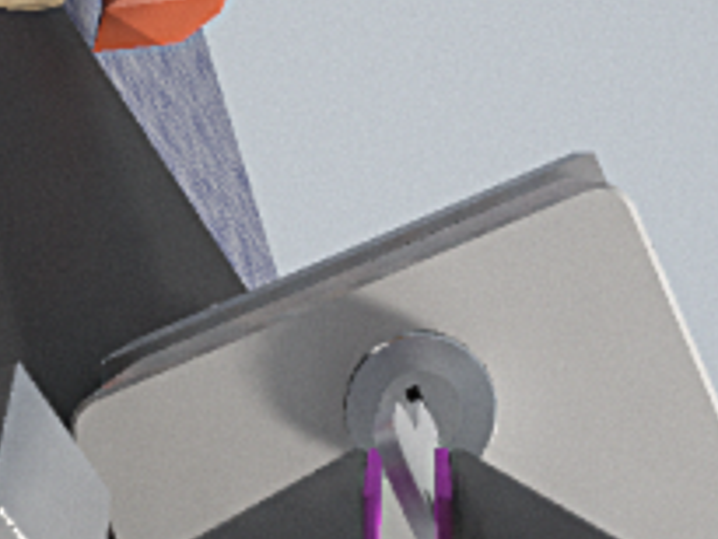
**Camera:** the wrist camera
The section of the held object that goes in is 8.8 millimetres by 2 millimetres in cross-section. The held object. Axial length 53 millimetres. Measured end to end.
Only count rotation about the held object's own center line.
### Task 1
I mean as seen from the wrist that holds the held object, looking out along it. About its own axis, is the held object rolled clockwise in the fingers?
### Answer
no

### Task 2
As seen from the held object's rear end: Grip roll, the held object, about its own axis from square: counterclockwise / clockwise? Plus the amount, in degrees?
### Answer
counterclockwise, 26 deg

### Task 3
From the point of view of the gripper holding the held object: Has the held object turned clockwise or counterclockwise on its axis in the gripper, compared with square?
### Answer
counterclockwise

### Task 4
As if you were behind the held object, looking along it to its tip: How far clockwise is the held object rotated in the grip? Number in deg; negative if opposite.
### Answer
-26
